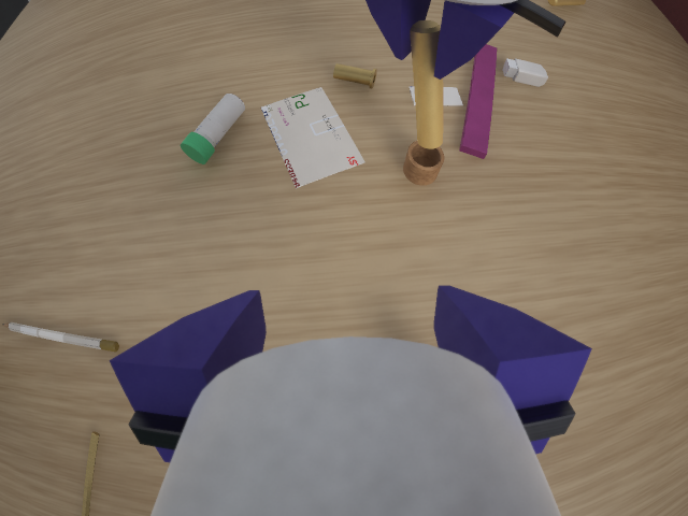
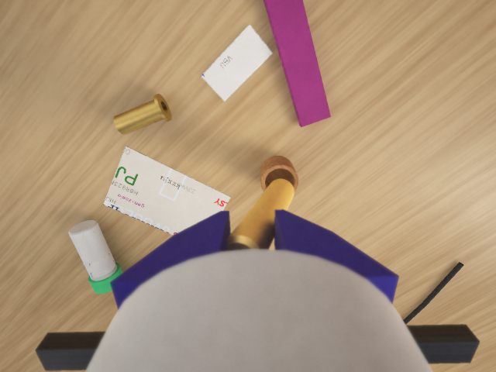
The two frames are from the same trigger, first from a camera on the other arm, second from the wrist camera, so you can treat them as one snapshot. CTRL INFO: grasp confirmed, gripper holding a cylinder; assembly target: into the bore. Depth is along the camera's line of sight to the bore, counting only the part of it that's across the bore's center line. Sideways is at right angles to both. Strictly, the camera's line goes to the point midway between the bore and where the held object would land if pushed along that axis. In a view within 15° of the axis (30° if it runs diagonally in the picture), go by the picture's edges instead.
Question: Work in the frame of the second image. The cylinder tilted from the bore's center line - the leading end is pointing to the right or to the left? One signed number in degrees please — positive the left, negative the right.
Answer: -15
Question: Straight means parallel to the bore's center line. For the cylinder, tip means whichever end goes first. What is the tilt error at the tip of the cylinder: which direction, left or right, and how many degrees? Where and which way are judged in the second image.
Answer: Right, 15°
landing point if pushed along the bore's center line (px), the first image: (426, 154)
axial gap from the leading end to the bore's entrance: 13.2 mm
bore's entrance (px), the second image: (279, 182)
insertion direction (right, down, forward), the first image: [-0.01, 0.31, 0.95]
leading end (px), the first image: (430, 142)
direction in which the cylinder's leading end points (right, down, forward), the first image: [0.18, 0.53, 0.83]
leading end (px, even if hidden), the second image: (281, 190)
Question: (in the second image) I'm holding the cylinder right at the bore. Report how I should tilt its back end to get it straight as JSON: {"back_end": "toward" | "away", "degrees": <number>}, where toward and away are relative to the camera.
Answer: {"back_end": "away", "degrees": 10}
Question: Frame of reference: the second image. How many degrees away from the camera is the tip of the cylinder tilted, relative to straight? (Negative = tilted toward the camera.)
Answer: 10°
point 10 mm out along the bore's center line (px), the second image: (281, 188)
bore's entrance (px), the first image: (426, 154)
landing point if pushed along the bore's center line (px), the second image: (279, 182)
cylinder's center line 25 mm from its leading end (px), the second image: (273, 204)
